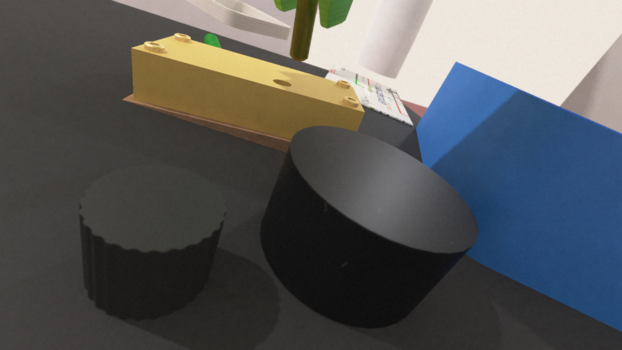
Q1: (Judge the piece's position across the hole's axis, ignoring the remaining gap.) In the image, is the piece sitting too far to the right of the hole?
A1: Yes
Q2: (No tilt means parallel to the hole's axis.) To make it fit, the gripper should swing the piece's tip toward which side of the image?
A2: Left
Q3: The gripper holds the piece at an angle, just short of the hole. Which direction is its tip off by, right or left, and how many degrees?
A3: Right, 4 degrees
